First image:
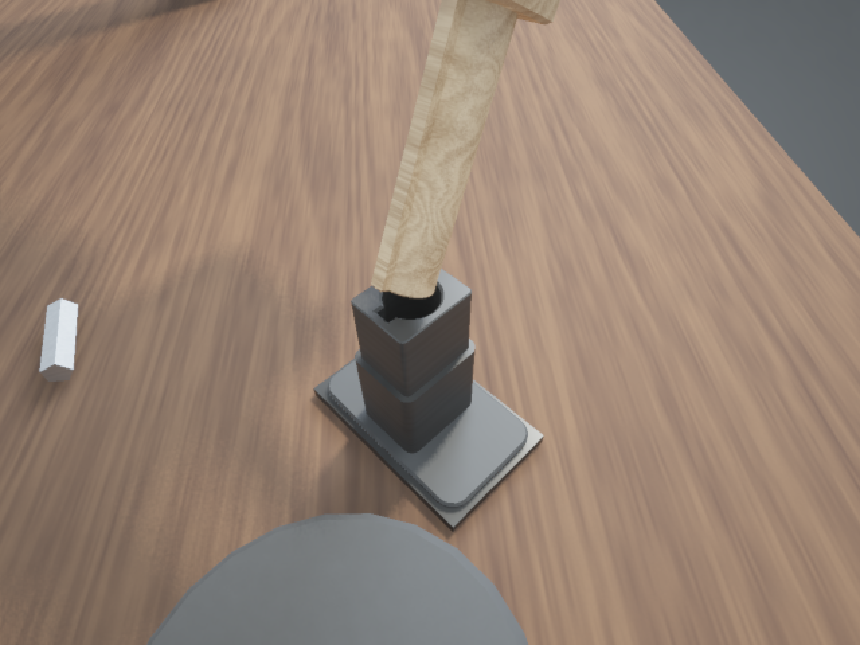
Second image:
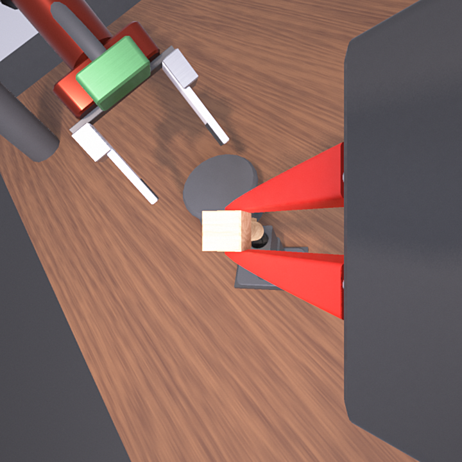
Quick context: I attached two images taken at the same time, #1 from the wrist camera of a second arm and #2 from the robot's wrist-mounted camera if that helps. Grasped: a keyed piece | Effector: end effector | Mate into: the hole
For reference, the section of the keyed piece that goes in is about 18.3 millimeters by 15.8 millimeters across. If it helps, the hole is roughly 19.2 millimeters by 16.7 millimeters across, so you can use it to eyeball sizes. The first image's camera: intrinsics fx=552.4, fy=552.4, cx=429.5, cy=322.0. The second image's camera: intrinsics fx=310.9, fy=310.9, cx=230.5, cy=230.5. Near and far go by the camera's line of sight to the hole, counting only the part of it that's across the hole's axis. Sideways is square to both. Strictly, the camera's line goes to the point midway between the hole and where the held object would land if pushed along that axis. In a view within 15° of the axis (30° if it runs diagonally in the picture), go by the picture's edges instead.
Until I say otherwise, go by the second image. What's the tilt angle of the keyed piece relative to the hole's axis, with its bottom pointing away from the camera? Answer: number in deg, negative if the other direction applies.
28

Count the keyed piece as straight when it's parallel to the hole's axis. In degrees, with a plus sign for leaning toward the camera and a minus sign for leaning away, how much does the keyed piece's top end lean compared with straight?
+28°

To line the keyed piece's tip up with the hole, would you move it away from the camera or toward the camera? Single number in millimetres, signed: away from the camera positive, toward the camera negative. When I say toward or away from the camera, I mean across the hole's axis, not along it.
-4
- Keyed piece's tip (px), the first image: (404, 285)
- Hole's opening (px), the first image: (411, 295)
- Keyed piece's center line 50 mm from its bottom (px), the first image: (460, 84)
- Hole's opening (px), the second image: (258, 239)
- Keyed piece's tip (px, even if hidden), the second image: (254, 230)
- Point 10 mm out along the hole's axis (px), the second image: (255, 233)
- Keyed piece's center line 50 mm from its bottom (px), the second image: (240, 230)
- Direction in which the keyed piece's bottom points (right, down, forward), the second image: [0.27, 0.00, 0.96]
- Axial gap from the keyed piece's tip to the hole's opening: 8 mm
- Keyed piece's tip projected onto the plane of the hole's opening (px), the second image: (256, 235)
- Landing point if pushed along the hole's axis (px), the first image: (406, 305)

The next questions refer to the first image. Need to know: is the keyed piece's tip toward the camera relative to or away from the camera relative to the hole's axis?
Toward
